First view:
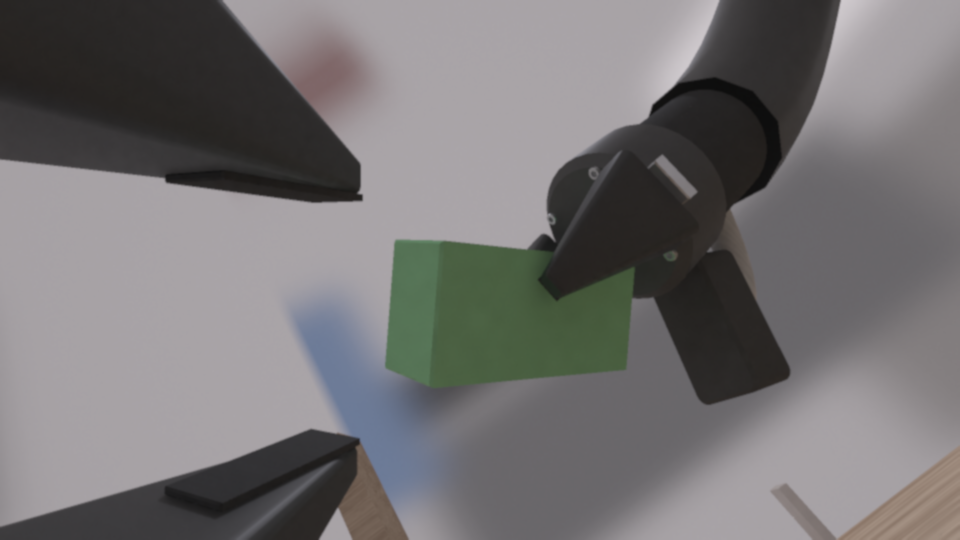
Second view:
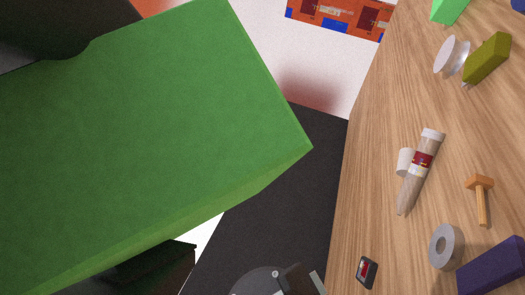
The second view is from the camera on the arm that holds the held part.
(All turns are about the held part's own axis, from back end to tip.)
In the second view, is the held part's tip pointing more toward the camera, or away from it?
away

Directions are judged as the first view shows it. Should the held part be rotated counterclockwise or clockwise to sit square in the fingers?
counterclockwise

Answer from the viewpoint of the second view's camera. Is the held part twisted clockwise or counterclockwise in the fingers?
counterclockwise
